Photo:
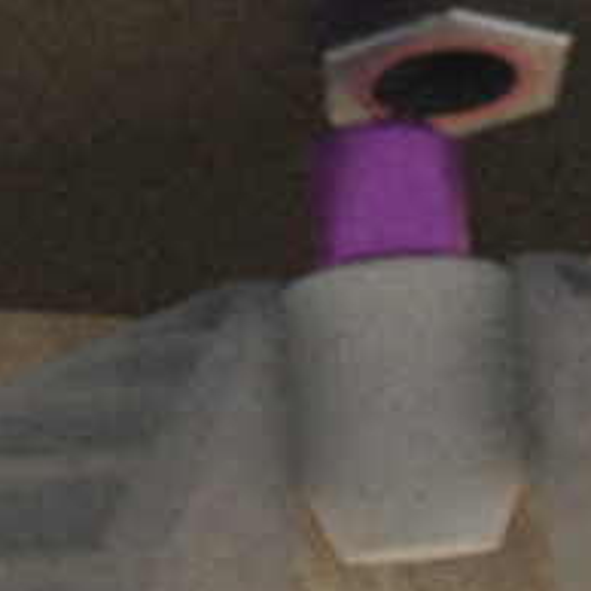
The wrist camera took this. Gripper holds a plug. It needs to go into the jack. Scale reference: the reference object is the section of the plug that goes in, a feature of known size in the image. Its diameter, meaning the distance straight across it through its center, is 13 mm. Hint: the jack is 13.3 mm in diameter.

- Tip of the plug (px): (382, 132)
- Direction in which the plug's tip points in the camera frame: [-0.11, -0.98, 0.18]
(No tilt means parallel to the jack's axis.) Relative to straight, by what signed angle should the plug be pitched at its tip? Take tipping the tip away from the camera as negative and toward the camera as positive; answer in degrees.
-7°
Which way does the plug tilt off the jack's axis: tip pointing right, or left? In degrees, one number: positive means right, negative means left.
+1
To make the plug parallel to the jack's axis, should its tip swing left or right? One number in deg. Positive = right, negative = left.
-1
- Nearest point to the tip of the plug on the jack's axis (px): (449, 121)
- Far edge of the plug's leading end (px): (385, 148)
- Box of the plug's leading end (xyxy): [330, 114, 434, 149]
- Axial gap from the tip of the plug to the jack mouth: 4 mm
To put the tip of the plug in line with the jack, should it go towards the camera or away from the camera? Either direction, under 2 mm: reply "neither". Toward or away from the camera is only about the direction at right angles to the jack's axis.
neither
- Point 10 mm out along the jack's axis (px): (457, 187)
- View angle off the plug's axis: 71°
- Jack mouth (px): (445, 83)
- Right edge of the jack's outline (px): (520, 75)
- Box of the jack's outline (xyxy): [369, 46, 520, 118]
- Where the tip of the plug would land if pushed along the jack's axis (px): (378, 94)
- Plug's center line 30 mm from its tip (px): (413, 477)
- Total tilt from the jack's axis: 7°
